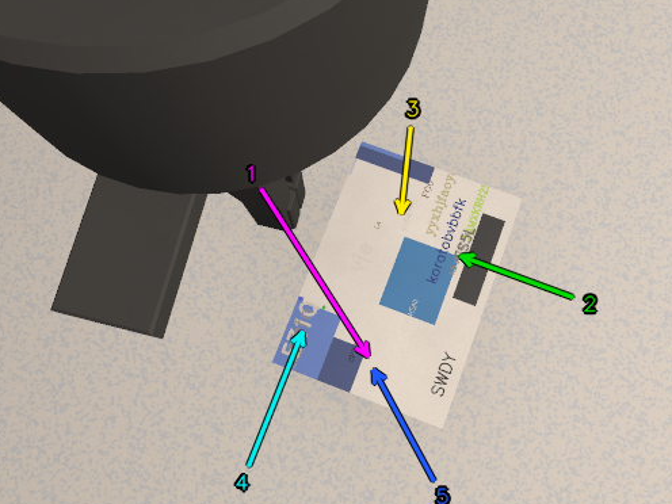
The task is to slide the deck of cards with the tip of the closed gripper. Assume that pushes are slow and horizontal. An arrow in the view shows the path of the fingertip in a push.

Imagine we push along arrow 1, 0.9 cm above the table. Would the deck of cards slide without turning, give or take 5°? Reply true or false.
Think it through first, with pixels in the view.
The push goes from (261, 189) to (367, 355).
In the view, it goes mostly down.
The center of mass is at (397, 283).
The push's line passes left of the center of mass.
Pushing down, left of the center of mass, turns it counterclockwise.
Answer: false
